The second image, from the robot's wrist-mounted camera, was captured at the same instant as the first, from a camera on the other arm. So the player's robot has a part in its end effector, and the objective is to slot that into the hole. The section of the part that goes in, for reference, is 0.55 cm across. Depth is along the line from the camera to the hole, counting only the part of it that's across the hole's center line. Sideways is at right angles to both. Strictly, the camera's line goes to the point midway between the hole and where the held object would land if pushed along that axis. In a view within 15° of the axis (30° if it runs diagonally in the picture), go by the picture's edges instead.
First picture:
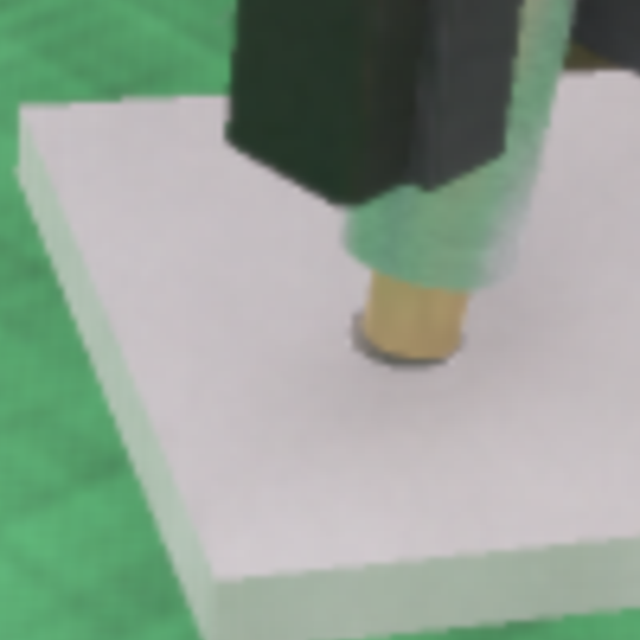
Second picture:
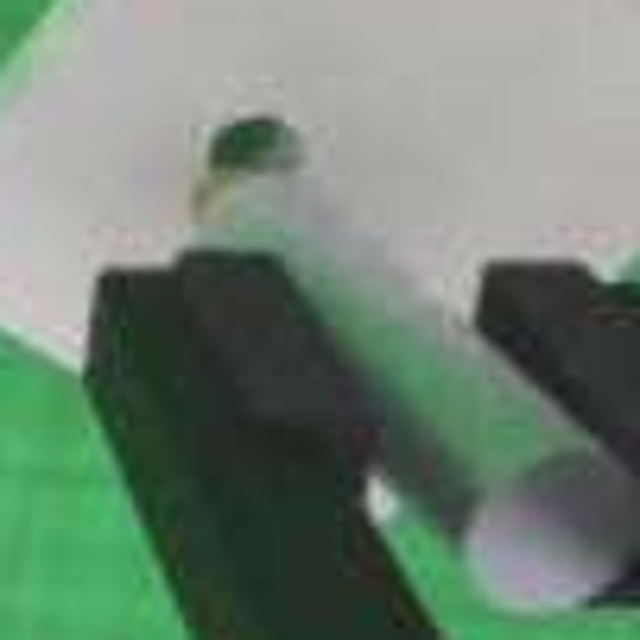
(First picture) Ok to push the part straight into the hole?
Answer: Not yet. Swing the part's back end 5° left and 8° towards the camera, pivoting on its tip. Move the part 3.4 mm away from the camera. Then slide it straight in.
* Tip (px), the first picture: [409, 337]
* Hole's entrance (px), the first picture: [404, 334]
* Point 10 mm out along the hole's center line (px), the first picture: [422, 184]
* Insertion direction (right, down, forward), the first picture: [-0.13, 0.83, 0.54]
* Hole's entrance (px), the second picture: [255, 158]
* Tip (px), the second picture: [224, 202]
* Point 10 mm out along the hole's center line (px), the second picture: [305, 232]
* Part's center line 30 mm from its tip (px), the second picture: [481, 459]
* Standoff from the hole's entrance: 2.1 mm
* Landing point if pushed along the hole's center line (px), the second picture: [214, 187]
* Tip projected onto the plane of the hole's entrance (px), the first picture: [406, 368]
